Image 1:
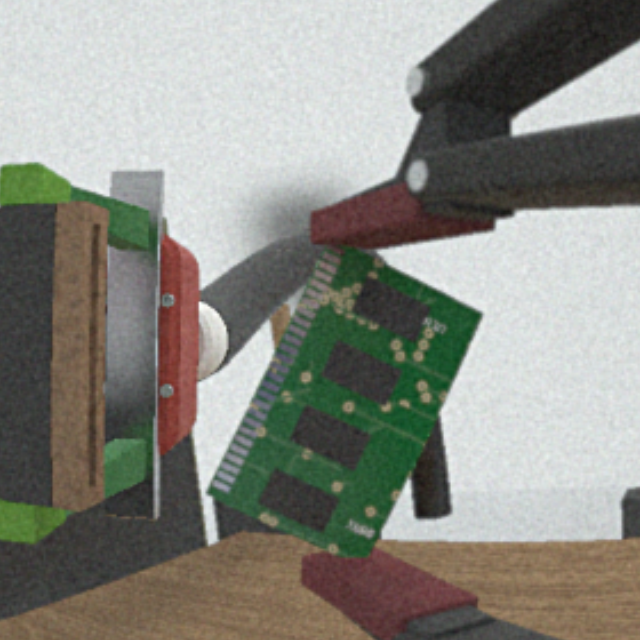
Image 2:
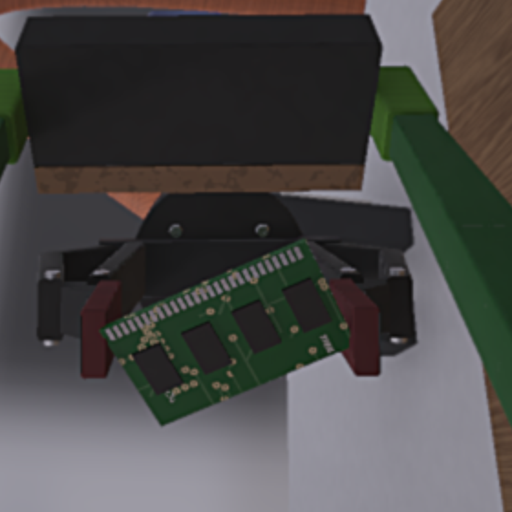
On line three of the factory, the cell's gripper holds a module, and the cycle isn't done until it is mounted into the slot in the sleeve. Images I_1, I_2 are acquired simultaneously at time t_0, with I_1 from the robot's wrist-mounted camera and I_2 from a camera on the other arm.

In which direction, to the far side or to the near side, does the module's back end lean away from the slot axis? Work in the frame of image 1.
Far side
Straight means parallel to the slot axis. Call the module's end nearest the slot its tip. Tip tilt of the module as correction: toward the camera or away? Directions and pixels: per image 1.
As correction, the tip should be tilted 13° away from the camera.
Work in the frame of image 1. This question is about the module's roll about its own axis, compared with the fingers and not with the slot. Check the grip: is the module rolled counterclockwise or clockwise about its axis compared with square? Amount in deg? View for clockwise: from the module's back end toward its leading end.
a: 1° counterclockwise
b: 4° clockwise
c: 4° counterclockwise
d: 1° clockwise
b
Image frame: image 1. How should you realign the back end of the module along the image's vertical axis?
Tilt it up
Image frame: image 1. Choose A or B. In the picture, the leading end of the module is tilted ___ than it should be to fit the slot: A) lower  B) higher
B
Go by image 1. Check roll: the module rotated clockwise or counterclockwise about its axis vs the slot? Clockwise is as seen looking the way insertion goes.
Clockwise
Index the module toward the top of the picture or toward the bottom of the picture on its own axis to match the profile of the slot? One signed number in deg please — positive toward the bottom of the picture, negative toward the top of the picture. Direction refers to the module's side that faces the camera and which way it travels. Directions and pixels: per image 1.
6
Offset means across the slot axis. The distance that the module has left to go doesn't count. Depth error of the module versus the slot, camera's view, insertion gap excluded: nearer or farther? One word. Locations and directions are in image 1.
nearer
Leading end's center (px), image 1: [268, 364]
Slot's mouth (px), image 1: [92, 356]
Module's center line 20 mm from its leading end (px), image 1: [358, 408]
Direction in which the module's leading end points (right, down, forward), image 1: [-0.90, -0.44, 0.05]
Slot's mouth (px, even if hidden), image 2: [199, 173]
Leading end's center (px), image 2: [201, 284]
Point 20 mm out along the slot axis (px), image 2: [200, 240]
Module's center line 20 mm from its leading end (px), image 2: [233, 342]
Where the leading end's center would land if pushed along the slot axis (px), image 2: [200, 159]
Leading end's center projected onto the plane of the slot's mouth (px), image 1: [83, 358]
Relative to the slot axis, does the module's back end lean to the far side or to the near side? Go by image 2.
Near side
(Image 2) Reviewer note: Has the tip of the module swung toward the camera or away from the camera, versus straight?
The tip has swung 12° away from the camera.
